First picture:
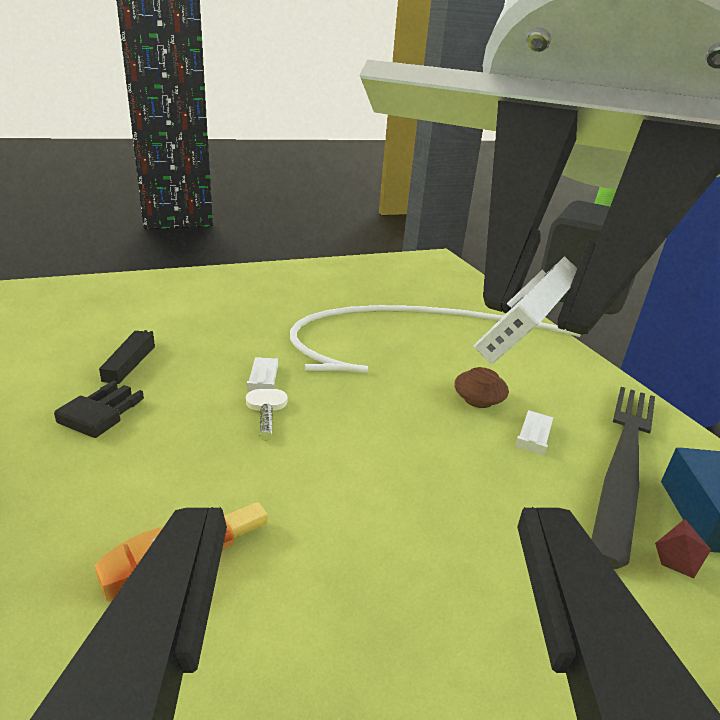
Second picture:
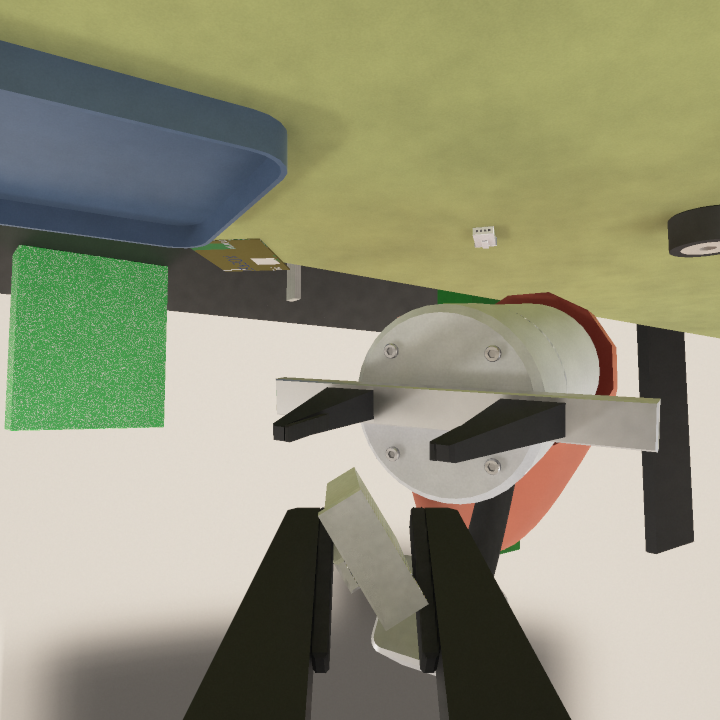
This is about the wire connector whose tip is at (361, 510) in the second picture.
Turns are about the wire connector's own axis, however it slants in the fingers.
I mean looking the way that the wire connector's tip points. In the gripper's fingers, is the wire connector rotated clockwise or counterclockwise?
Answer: Counterclockwise
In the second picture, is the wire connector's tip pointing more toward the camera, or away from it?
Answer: Away
